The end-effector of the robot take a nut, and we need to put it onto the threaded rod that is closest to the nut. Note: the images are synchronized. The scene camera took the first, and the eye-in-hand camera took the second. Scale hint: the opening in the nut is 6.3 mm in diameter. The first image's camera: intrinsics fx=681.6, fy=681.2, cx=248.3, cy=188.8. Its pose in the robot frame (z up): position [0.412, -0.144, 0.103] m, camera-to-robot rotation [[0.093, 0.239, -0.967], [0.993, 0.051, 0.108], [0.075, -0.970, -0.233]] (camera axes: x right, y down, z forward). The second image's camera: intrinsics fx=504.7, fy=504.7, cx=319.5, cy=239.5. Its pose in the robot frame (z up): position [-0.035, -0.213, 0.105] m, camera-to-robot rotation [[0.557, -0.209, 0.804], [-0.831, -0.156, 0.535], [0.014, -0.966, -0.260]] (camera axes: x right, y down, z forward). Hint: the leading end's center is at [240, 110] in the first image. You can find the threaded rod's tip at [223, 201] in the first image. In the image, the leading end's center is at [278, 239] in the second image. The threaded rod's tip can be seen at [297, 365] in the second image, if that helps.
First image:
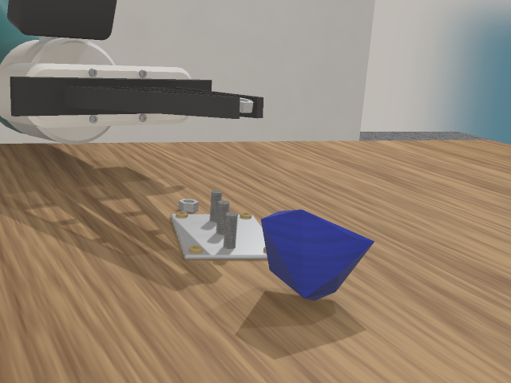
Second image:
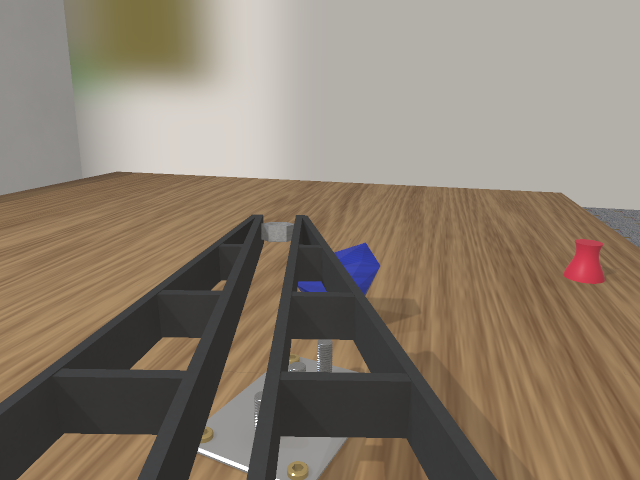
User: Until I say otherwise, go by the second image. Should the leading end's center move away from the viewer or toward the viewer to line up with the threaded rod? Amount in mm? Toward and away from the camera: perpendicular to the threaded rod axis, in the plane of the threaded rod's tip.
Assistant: toward, 1 mm
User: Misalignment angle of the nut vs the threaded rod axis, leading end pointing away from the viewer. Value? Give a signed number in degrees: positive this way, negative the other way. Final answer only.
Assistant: -6
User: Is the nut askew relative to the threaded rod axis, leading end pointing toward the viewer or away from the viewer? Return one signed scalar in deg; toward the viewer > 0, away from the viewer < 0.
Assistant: 6
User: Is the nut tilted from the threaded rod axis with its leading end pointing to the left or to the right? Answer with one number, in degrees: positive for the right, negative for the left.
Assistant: -1
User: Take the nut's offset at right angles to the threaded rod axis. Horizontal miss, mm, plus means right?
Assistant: -6 mm
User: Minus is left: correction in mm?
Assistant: 6 mm
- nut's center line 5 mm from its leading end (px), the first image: [242, 100]
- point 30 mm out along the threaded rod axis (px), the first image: [228, 141]
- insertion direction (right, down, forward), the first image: [-0.07, 0.97, 0.23]
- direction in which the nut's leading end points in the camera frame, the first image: [-0.14, 0.94, 0.31]
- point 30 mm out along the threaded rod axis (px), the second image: [297, 283]
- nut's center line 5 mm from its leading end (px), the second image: [278, 224]
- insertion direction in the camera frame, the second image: [-0.01, 0.97, 0.26]
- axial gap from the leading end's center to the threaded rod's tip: 45 mm
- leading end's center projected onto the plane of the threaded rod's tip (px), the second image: [279, 365]
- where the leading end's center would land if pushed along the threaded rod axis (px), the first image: [234, 200]
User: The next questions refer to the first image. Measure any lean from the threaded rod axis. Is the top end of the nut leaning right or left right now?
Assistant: Right
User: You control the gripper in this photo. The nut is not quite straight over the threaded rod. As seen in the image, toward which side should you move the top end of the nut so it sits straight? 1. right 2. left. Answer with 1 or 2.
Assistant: 2
